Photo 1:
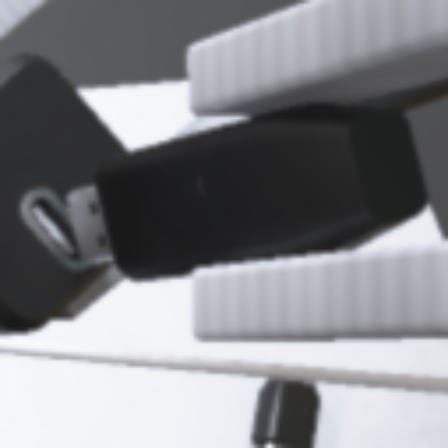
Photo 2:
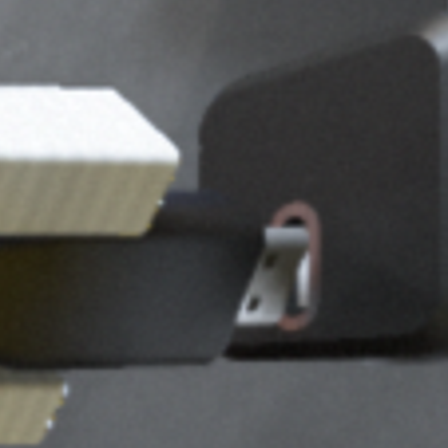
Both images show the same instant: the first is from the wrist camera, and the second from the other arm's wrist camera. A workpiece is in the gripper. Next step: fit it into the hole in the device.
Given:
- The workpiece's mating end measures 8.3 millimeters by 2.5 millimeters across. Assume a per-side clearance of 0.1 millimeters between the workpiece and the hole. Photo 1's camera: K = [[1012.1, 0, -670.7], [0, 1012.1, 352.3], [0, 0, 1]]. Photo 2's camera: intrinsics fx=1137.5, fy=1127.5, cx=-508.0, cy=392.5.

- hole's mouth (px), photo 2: (294, 266)
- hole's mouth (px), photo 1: (58, 229)
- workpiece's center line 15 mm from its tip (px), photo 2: (121, 280)

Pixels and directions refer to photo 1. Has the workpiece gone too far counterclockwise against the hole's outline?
No

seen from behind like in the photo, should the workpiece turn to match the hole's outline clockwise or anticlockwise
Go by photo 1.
anticlockwise
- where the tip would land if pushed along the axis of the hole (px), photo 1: (70, 230)
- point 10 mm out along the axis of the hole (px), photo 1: (133, 211)
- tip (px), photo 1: (82, 227)
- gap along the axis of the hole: 1.7 mm

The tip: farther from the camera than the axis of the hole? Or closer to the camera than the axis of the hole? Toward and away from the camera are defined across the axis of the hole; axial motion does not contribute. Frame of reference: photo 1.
farther

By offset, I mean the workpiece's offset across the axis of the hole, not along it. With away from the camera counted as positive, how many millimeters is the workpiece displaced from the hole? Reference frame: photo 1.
1.4 mm

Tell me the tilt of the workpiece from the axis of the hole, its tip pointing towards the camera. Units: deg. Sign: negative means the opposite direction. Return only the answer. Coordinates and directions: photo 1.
1

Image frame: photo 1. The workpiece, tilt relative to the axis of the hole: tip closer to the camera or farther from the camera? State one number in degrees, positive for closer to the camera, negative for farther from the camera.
1
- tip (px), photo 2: (285, 276)

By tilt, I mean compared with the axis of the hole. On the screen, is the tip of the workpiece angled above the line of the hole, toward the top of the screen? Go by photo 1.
Yes

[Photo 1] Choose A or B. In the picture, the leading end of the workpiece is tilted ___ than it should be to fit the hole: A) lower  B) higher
B

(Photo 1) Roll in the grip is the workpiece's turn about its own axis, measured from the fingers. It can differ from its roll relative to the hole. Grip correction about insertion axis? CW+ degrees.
+13°
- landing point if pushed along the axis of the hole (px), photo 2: (304, 277)
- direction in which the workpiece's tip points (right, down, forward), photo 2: [0.99, -0.04, 0.16]
